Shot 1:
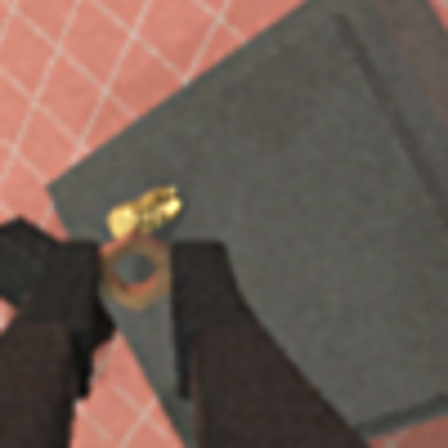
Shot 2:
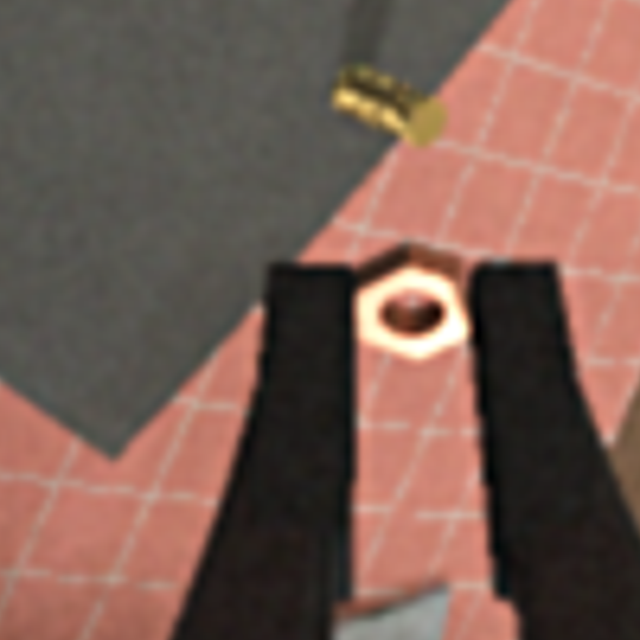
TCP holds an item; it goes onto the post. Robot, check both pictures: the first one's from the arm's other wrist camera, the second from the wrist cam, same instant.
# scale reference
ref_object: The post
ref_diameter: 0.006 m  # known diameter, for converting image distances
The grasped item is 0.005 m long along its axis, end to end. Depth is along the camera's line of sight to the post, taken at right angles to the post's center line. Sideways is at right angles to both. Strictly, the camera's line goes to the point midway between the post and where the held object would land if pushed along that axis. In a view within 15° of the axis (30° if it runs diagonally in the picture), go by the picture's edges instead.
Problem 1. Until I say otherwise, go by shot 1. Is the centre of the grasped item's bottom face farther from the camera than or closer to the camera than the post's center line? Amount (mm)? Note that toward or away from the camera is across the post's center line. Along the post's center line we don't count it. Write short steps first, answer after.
Shot 1: leading end at (135, 264), post at (121, 224)
Shot 2: leading end at (412, 281), post at (428, 123)
Let g be the gap along the axis, d the offset away from shot 1's camera, and s the offset downward in shot 1
s ≈ 6.5 mm
In shot 1 it looks 0.7 mm out along the axis: 0.71 g + 0.71 d - 0.02 s = 0.7
In shot 2 it looks 14.7 mm across the axis (down is positive): -0.94 d - 0.35 s = 14.7
Solving: g = 19.2 mm, d = -18.1 mm
Answer: 18.1 mm closer
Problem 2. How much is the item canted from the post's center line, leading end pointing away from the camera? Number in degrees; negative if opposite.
+37
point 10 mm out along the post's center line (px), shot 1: (83, 243)
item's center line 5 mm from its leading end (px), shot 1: (135, 274)
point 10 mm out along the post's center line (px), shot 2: (491, 151)
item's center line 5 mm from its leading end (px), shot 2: (413, 313)
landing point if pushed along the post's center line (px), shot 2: (288, 210)
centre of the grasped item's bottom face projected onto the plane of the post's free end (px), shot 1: (211, 224)
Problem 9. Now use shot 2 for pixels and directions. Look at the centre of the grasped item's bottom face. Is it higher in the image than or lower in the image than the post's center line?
lower
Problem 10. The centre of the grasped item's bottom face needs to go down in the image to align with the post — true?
no
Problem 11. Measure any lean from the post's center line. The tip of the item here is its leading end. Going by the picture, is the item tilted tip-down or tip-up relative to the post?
tip-up
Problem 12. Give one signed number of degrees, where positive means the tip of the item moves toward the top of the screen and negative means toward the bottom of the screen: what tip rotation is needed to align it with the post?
-30
